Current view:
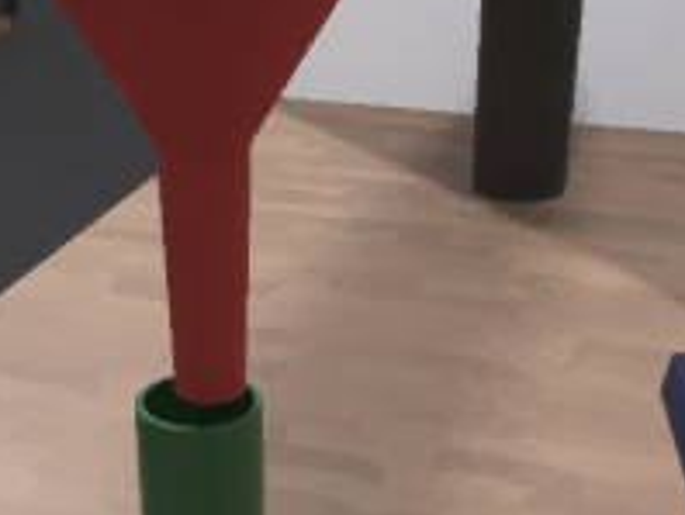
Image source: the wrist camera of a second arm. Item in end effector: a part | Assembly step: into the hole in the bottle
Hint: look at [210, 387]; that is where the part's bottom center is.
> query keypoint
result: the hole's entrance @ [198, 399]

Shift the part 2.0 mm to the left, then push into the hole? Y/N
Yes. It's already straight, so go ahead.
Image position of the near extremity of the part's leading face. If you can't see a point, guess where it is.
[211, 403]
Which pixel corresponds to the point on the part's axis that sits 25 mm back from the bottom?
[206, 245]
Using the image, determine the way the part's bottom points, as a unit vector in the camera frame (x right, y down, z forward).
[0.01, 0.88, 0.47]
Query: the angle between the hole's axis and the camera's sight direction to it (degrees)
62
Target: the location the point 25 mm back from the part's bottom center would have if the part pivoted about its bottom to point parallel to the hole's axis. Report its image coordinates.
[206, 245]
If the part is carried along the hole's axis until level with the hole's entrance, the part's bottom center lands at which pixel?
[210, 396]
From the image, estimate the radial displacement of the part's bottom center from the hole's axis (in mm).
2.2
